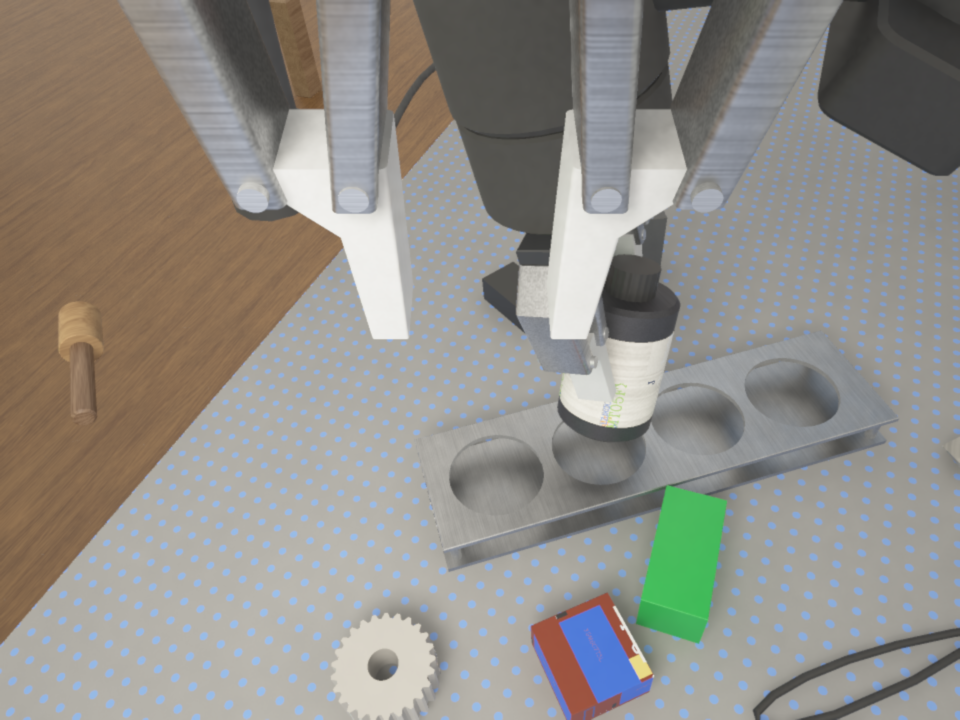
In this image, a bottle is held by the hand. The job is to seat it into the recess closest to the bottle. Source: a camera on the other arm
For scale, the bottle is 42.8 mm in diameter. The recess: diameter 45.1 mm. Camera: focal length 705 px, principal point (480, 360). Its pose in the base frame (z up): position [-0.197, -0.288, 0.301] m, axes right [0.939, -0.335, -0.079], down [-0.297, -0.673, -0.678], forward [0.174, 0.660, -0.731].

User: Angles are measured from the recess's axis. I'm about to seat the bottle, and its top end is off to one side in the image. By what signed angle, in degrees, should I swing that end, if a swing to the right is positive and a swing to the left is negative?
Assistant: -6.3°
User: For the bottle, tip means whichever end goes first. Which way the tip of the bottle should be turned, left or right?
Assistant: It should be turned to the right.
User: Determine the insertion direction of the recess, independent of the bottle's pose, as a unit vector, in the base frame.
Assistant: [0.00, 0.00, -1.00]
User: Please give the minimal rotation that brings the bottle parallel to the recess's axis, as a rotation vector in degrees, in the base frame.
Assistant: [13, -15, 0]
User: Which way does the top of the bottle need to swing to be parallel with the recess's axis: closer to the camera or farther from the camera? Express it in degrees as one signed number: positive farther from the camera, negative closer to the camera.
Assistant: -18.4
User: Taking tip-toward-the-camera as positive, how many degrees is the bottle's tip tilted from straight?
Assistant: 18.4 degrees
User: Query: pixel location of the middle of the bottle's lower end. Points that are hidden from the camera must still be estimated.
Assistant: (602, 417)
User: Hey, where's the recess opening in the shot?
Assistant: (598, 444)
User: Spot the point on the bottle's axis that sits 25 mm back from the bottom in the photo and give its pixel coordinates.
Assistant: (612, 370)
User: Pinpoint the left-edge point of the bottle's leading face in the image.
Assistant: (561, 409)
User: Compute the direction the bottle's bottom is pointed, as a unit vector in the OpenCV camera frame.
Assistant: [-0.09, 0.86, 0.50]
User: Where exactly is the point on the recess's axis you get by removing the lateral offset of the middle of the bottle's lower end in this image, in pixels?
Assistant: (600, 418)
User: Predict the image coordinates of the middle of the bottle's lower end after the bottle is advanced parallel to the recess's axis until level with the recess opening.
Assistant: (600, 443)
